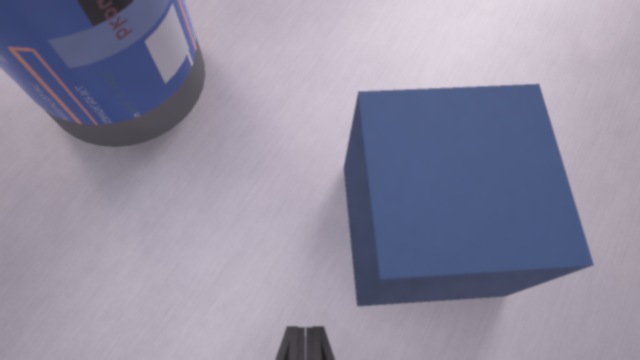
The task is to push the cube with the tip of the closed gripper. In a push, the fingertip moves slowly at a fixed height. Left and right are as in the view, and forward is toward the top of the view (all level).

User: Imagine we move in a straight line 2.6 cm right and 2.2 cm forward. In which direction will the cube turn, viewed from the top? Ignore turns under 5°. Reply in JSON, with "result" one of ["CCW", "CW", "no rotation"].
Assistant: {"result": "CCW"}

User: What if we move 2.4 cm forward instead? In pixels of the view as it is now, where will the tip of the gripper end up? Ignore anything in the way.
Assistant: [306, 242]
